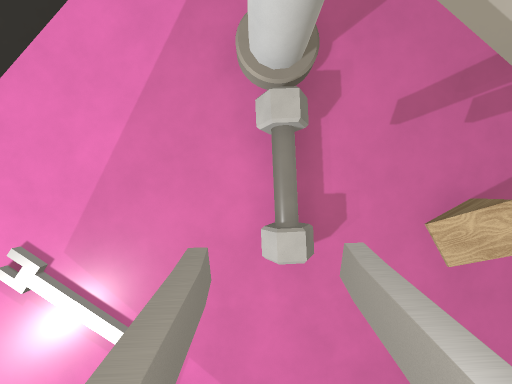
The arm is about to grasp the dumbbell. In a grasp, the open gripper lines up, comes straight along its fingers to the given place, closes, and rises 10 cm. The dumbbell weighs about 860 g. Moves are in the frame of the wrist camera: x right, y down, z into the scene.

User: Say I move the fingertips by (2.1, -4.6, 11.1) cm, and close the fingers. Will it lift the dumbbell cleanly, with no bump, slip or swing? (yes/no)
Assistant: no

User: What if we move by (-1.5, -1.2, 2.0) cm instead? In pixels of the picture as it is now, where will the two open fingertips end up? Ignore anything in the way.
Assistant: (190, 230) and (300, 227)

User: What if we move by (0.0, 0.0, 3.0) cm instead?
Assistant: (220, 248) and (322, 245)
